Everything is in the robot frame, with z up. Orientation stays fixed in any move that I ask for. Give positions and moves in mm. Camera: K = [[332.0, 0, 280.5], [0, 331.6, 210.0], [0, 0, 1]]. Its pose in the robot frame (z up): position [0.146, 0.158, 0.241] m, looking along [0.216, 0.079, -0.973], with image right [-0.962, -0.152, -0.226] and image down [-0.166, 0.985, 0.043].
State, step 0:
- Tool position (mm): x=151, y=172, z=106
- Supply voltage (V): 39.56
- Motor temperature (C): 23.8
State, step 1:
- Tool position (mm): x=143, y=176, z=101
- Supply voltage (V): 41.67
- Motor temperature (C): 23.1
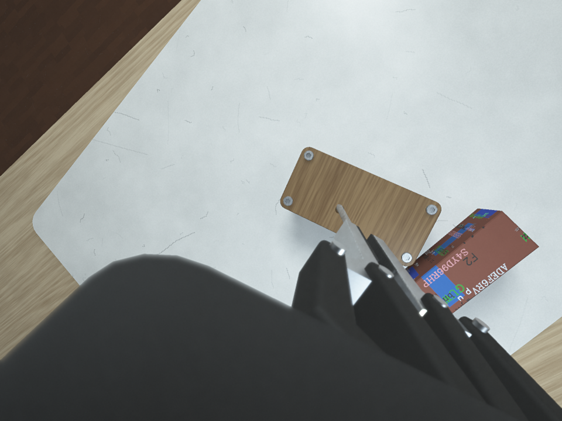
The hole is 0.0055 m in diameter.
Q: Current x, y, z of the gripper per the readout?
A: x=143, y=176, z=101

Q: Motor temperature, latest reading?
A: 23.1 C
